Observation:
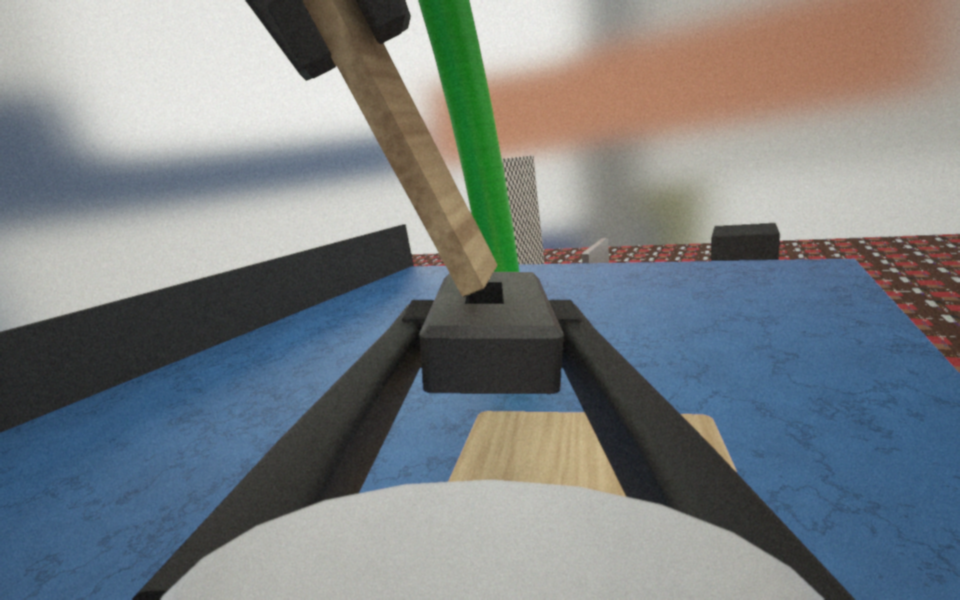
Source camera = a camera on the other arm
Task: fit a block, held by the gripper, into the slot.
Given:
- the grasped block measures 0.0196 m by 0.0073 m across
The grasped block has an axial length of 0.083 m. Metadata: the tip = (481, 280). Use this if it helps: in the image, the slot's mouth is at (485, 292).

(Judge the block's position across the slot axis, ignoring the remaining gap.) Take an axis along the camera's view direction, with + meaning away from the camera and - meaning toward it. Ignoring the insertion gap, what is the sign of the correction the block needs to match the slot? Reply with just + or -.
-
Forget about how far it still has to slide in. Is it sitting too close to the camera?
No
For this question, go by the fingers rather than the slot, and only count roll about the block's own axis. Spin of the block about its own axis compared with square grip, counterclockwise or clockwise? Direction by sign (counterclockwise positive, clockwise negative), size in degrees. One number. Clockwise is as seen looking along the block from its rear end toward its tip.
-25.5
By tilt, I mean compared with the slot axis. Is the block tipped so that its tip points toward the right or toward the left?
Its tip points toward the right.
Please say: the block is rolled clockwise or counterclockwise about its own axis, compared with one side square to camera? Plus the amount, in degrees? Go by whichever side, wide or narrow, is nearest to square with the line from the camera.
Clockwise, 21.5 degrees
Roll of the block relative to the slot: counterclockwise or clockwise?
Clockwise
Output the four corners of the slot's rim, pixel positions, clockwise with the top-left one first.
(468, 282), (502, 282), (504, 303), (464, 303)
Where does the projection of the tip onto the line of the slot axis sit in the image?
(484, 283)
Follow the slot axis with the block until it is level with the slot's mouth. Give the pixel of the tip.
(481, 289)
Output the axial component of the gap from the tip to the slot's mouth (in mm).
2.7 mm
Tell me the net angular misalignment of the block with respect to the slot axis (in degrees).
26.6 degrees
